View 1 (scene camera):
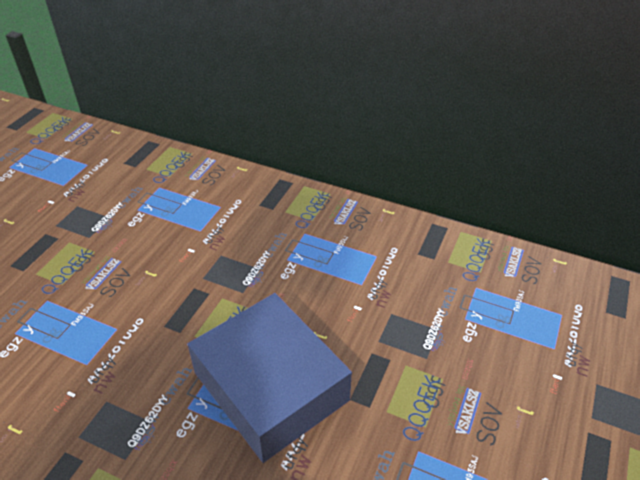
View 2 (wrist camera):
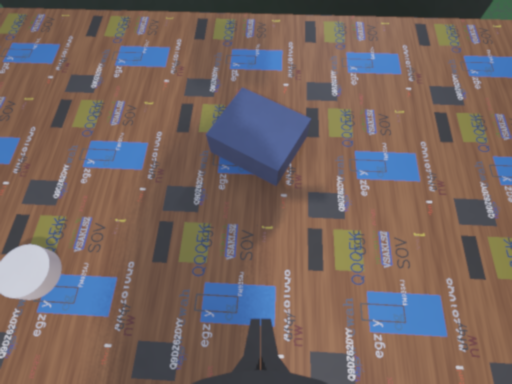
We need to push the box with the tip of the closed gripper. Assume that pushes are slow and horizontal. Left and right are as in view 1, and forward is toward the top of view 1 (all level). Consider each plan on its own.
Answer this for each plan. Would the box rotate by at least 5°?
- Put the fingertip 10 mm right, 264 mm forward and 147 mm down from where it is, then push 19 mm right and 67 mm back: Yes.
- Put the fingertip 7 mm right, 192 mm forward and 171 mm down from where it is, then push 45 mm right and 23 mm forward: Yes.
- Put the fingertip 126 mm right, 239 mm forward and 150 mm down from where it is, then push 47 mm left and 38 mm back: No.
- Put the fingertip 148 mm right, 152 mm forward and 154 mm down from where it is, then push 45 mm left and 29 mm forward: No.
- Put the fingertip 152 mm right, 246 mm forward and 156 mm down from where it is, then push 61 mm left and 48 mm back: Yes.
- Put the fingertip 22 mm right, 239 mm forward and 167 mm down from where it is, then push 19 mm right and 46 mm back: Yes.
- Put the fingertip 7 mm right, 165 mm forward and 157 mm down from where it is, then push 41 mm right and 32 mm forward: Yes.
